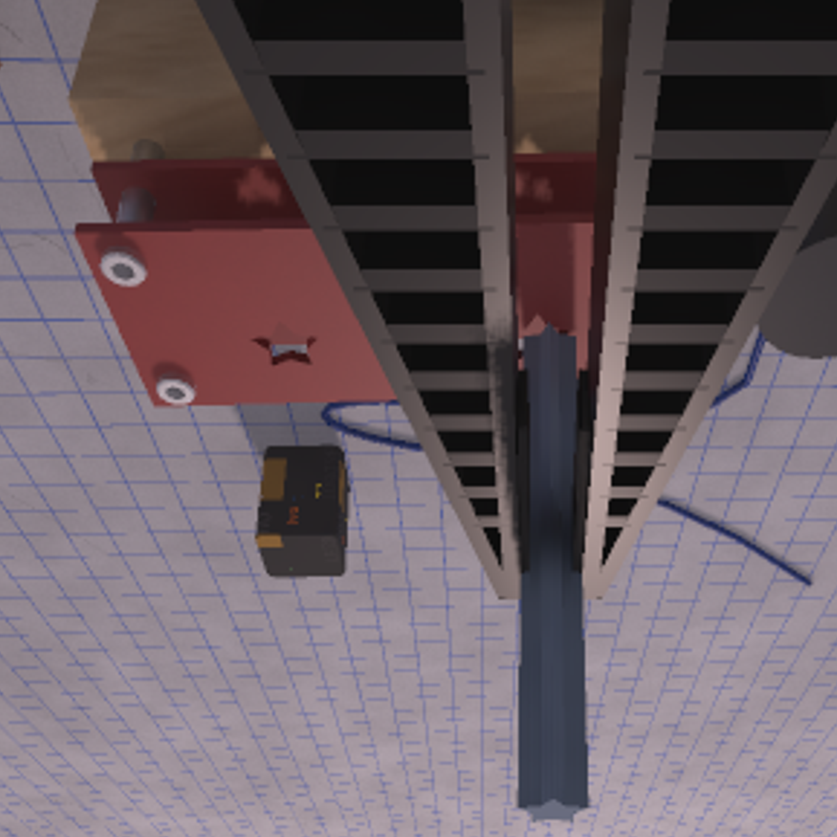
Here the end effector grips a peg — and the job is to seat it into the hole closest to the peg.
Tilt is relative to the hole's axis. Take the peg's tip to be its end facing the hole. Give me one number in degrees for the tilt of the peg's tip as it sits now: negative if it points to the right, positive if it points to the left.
-3°
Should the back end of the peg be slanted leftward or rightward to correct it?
It should be slanted rightward.
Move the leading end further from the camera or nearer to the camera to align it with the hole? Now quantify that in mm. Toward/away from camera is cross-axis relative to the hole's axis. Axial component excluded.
nearer, 1 mm
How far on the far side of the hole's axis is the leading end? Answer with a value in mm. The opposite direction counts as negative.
+1
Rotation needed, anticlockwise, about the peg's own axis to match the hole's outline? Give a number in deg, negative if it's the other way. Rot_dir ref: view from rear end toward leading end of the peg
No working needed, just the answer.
-1
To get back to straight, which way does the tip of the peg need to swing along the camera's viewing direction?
Toward the camera
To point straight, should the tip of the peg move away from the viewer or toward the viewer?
toward
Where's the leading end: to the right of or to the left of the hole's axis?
right
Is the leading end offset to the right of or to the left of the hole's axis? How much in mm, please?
right, 2 mm
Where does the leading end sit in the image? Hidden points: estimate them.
(549, 342)
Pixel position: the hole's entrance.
(537, 339)
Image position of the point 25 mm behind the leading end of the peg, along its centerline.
(550, 459)
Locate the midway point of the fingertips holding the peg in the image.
(550, 570)
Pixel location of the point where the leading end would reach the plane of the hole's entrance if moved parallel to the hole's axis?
(549, 340)
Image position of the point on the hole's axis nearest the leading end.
(537, 341)
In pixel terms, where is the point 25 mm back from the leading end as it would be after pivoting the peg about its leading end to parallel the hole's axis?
(558, 462)
